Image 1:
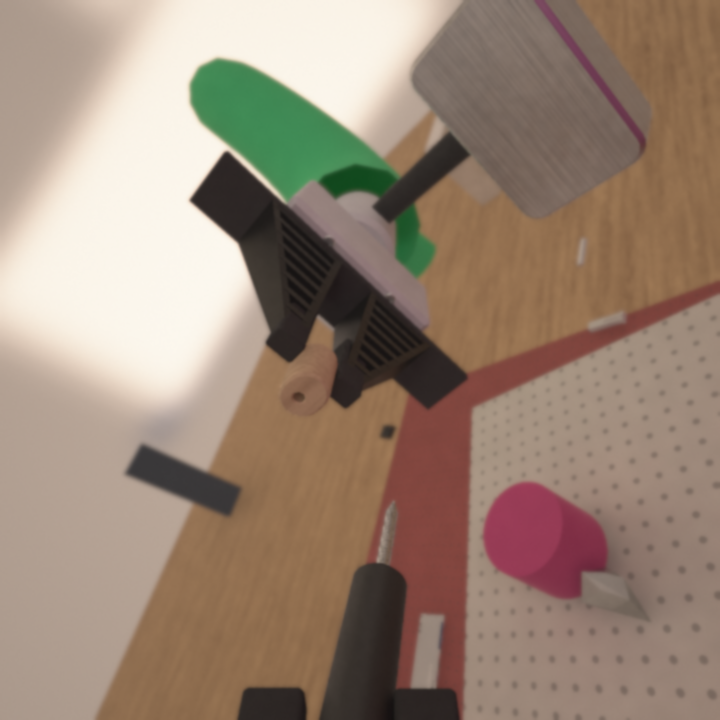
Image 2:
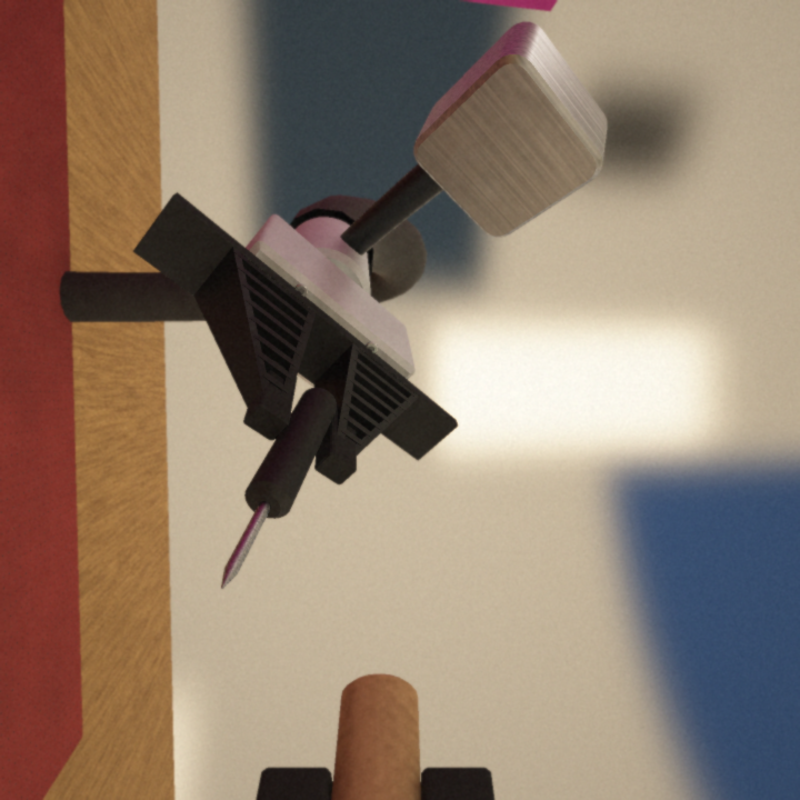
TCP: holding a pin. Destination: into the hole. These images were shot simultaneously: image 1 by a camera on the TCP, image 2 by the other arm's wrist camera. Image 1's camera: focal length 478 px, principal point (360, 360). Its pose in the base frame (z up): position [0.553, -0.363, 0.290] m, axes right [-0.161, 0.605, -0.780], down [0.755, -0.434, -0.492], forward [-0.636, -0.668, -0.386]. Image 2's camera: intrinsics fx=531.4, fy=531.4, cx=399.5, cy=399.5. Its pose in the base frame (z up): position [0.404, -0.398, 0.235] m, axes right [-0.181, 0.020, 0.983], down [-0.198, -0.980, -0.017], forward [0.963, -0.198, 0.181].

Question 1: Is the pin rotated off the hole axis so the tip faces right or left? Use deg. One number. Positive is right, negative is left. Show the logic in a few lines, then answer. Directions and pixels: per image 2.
Tip at (221, 588)
50 mm back along its center line: (298, 441)
If it were straight, that would be at (274, 438)
The difference has a component of 25.0 px right
At about 3.71 px/mm, that's 25.0 / 3.71 = 6.7 mm
Its tail end leans asin(6.7 / 50) = 8° that way, so its tip points left
=> -8
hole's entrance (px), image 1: (298, 398)
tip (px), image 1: (393, 501)
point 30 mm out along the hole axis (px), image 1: (273, 472)
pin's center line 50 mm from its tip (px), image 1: (357, 708)
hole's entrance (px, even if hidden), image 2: (383, 702)
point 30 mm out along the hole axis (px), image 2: (387, 563)
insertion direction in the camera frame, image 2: [0.00, 0.51, -0.86]
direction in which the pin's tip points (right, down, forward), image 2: [-0.14, 0.50, -0.85]
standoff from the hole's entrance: 18.8 mm
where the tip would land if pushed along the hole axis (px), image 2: (188, 682)
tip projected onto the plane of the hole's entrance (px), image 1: (394, 453)
